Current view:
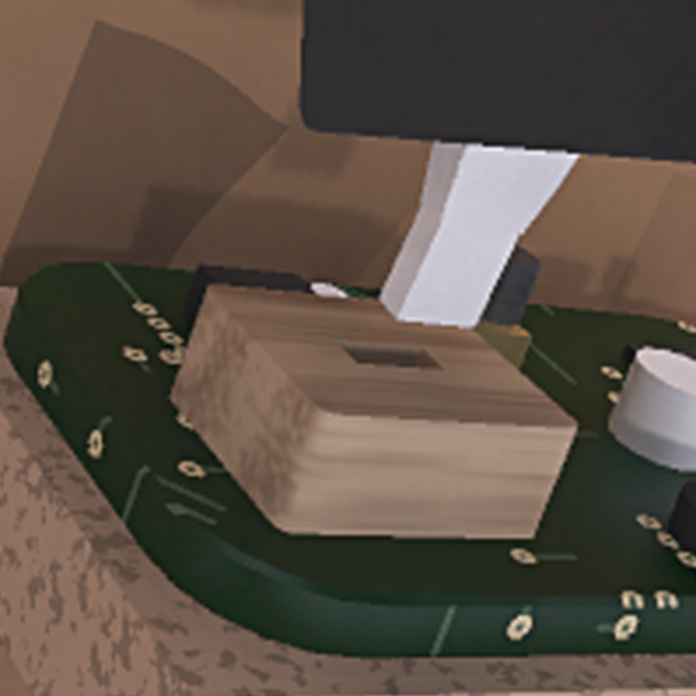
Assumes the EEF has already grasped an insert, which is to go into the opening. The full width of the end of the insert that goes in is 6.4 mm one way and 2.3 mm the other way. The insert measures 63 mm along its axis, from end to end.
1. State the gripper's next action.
Swing the insert's rear end 4° left and 3° to the far side, pivoting on its leading end. Move the insert 1.2 mm left and 1.4 mm to the far side. Then guide it straight in.
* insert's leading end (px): (426, 314)
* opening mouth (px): (390, 355)
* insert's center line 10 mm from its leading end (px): (489, 179)
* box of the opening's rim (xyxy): [335, 340, 445, 370]
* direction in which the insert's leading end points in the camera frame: [-0.35, 0.88, 0.31]
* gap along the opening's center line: 4.1 mm
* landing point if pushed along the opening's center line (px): (405, 370)
